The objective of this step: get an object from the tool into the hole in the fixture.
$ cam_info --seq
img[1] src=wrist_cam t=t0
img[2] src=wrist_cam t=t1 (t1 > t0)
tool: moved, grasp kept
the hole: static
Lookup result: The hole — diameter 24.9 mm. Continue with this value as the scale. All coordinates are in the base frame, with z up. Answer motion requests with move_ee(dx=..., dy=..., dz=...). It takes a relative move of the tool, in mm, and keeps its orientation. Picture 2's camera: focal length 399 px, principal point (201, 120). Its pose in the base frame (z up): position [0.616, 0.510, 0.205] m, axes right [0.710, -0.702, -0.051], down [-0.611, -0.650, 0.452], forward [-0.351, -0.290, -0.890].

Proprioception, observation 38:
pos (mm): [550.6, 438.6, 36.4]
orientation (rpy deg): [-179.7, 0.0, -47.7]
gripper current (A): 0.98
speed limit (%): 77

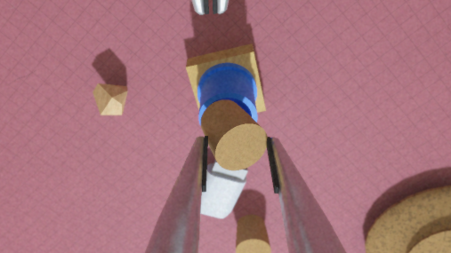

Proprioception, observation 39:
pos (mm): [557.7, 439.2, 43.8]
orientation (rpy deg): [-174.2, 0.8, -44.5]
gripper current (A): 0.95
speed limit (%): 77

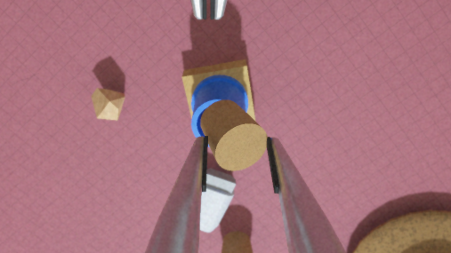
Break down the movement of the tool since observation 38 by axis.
[7.1, 0.6, 7.4]
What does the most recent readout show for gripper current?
0.95 A
